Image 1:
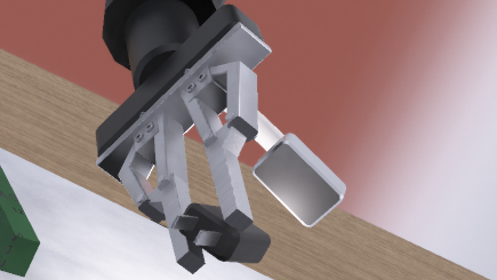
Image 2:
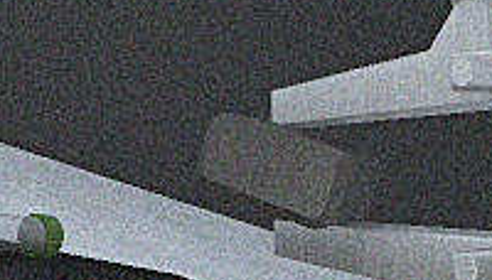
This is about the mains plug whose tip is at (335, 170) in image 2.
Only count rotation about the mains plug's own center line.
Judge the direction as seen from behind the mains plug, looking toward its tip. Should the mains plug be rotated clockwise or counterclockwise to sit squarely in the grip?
Counterclockwise
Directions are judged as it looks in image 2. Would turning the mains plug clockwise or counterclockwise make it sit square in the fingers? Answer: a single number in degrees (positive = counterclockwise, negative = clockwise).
+20
